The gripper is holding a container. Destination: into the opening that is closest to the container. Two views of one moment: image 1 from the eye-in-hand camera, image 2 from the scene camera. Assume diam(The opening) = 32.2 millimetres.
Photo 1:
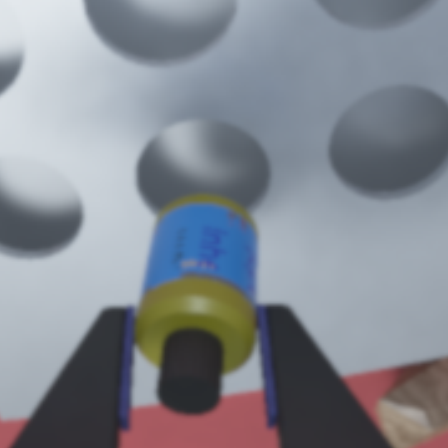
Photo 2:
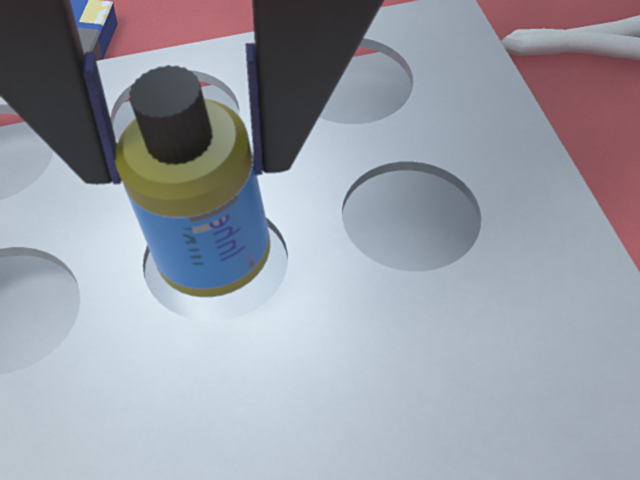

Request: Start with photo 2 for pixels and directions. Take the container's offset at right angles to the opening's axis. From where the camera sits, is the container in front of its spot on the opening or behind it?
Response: in front
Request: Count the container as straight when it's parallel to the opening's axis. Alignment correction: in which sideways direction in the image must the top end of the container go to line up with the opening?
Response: Right
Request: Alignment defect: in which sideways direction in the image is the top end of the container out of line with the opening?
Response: Left
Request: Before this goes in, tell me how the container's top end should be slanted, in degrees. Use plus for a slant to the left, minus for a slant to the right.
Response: -5.2°
